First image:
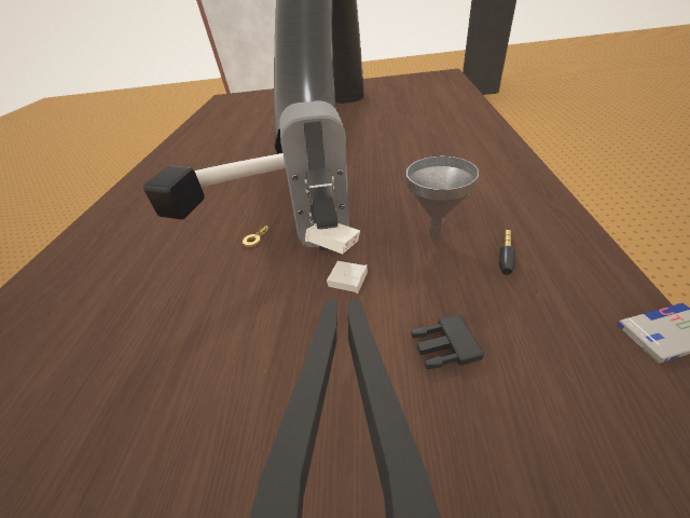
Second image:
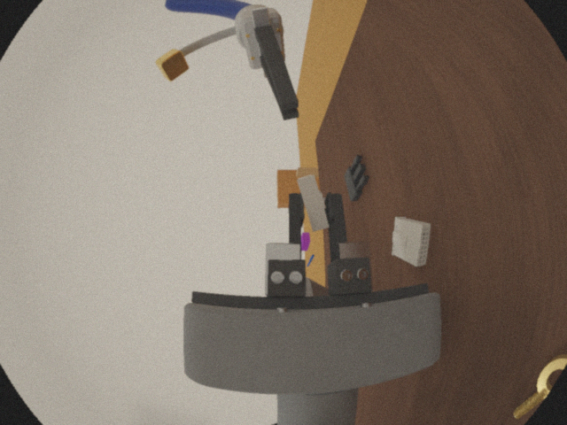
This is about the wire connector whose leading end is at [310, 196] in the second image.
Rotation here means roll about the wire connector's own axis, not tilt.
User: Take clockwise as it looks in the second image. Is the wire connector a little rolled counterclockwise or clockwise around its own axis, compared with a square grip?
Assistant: Counterclockwise
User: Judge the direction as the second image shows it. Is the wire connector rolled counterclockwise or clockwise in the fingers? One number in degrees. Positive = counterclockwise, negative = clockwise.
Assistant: 18
